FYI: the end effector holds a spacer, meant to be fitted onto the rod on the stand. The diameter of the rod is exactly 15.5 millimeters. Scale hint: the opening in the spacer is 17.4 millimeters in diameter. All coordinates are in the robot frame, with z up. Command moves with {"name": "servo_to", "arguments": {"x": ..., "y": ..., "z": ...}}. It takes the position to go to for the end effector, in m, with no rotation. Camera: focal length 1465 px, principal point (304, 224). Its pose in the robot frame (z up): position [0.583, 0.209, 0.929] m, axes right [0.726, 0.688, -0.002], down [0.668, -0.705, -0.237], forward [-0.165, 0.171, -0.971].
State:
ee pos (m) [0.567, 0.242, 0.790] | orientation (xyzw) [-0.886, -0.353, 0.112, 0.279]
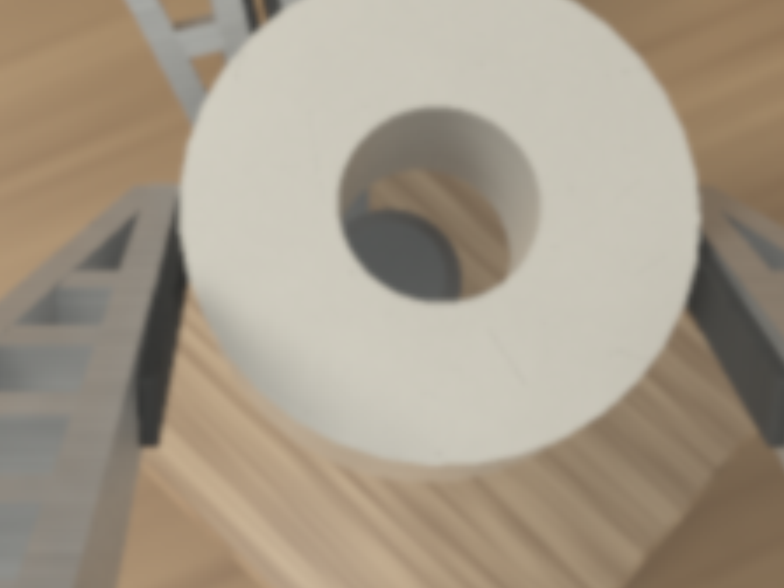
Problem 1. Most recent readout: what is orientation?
[-0.886, -0.353, 0.112, 0.279]

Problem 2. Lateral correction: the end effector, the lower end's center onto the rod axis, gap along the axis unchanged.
{"name": "servo_to", "arguments": {"x": 0.565, "y": 0.241, "z": 0.790}}
